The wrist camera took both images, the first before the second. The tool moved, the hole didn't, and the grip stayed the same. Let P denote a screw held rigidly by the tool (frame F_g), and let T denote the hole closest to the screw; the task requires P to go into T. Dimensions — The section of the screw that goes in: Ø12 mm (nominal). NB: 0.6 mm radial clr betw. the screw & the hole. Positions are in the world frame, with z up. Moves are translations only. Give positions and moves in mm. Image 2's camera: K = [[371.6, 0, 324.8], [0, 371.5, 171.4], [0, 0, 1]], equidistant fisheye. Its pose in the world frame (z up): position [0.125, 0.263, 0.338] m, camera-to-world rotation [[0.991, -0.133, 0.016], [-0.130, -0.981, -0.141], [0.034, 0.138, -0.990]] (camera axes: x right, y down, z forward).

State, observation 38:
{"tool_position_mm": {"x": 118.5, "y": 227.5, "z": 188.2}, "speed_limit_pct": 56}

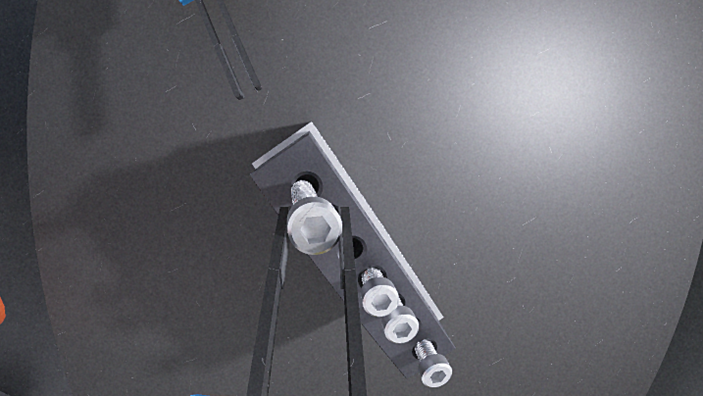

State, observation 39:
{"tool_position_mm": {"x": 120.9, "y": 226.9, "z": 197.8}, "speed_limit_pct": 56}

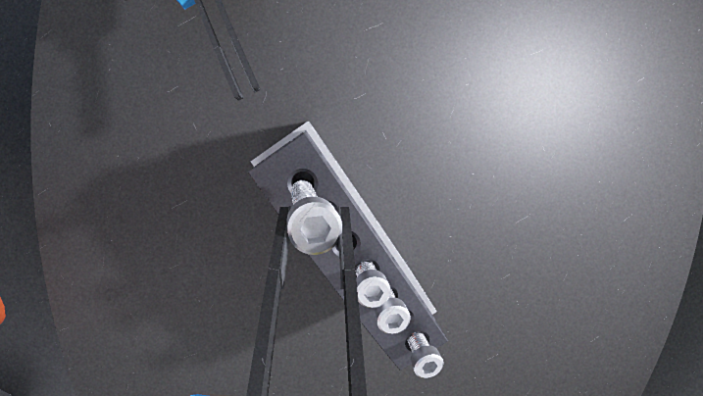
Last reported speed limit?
56%
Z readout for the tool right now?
197.8
